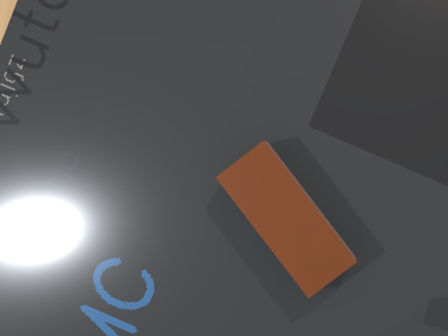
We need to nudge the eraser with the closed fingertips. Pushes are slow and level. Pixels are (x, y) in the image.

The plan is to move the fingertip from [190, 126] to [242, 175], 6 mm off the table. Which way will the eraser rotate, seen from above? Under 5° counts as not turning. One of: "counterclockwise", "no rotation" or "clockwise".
no rotation
